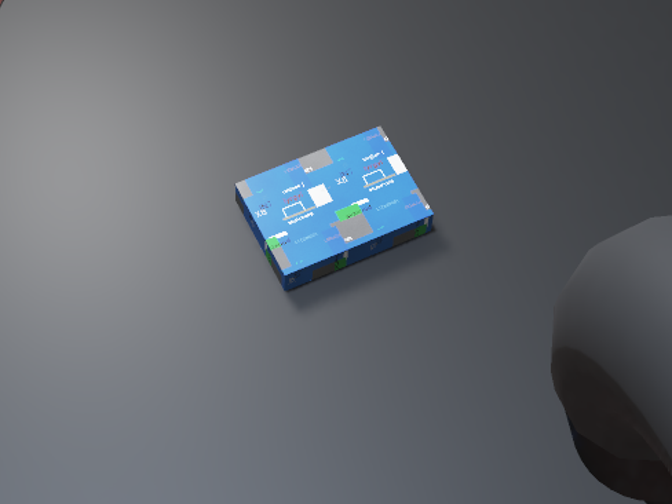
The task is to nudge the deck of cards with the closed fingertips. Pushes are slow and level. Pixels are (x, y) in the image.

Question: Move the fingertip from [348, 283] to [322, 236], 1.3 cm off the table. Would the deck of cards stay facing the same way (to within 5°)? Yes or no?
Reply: No
